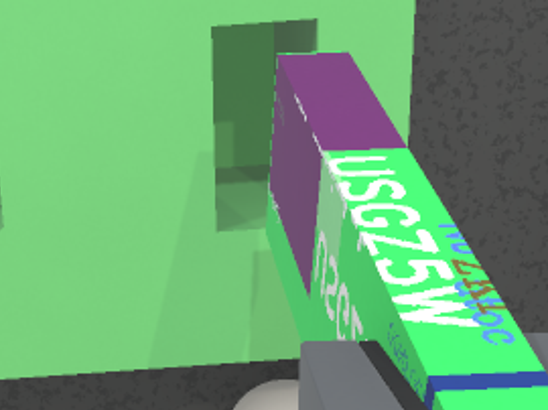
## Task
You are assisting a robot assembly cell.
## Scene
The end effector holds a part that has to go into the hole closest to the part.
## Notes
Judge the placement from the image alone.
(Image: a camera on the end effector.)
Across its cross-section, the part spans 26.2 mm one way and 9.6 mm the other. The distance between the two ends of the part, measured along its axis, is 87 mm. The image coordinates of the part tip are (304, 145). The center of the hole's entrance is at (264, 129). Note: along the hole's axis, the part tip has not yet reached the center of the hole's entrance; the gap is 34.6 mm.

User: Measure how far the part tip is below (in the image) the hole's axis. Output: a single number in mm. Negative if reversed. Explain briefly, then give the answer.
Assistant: Tip at (304, 145), hole at (264, 129)
Gap along the axis ≈ 34.6 mm
Pushed straight in, it lands at (268, 102)
Its miss has a component of 27.3 px up in the image
Scale that way ≈ 6.16 px/mm
Offset = 27.3 / 6.16 = 4.4 mm
Answer: -4.4

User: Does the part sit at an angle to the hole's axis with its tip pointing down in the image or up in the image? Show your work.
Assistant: Tip at (304, 145)
50 mm back along its center line: (384, 325)
If it were straight, that would be at (386, 245)
The difference has a component of 83.2 px down in the image
At about 9.17 px/mm, that's 83.2 / 9.17 = 9.1 mm
Its rear end leans asin(9.1 / 50) = 10° that way, so its tip points up in the image
Answer: up
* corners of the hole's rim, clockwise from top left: (211, 26), (317, 18), (314, 225), (216, 232)
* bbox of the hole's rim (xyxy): [211, 18, 317, 232]
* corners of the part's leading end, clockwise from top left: (276, 52), (347, 49), (329, 229), (265, 232)
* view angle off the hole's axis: 14°
